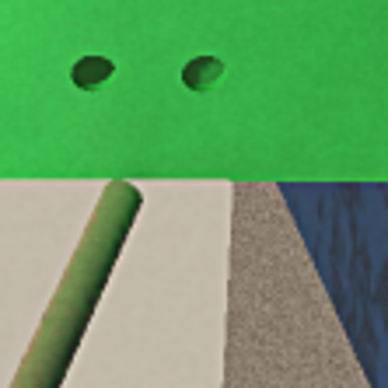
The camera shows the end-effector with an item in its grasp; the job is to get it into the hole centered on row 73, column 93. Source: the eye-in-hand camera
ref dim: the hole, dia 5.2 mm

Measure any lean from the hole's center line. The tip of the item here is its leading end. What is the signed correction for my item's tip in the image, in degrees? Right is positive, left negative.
-20°
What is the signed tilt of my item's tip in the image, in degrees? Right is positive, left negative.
20°
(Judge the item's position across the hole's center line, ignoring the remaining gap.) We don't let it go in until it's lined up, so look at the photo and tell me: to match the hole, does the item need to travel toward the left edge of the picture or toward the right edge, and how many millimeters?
Toward the left edge, 2.3 mm
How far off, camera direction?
16.8 mm too far from the camera.
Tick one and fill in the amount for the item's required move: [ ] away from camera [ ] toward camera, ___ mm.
Toward camera, 16.8 mm
